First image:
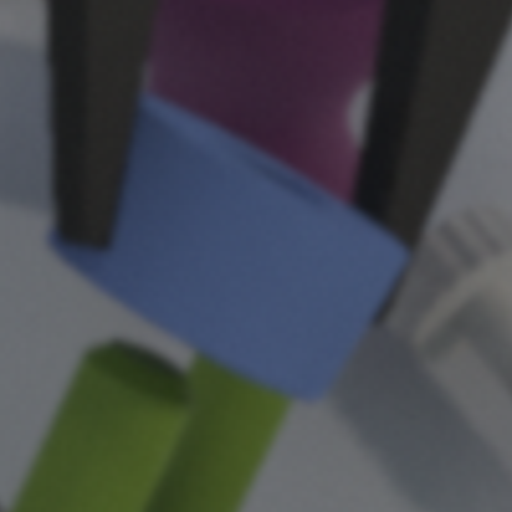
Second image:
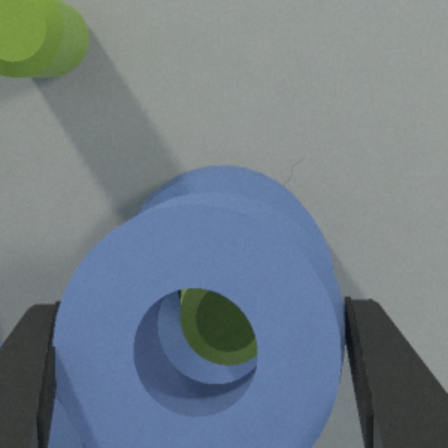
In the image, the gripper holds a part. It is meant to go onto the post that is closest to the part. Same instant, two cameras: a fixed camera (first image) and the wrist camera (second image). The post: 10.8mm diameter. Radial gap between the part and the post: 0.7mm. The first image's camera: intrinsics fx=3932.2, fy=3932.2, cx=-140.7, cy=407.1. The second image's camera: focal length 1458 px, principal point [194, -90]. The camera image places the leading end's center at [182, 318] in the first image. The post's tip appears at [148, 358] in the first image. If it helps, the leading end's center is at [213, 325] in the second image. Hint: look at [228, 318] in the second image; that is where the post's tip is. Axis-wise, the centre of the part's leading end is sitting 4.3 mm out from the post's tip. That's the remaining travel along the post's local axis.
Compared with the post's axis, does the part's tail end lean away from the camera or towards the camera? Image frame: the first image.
Away
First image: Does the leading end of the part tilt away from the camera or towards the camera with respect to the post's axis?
Towards
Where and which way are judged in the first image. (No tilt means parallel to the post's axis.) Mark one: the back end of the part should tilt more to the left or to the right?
left
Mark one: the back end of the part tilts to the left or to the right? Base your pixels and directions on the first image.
right
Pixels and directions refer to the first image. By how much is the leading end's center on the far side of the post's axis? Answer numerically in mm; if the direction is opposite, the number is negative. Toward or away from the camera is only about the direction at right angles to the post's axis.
1.1
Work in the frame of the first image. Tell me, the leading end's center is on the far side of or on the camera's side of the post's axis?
Far side
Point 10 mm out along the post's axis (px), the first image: [196, 257]
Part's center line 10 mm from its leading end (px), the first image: [241, 221]
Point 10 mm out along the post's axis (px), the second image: [230, 334]
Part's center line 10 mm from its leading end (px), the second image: [201, 342]
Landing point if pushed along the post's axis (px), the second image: [213, 318]
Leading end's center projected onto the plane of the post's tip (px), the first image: [162, 361]
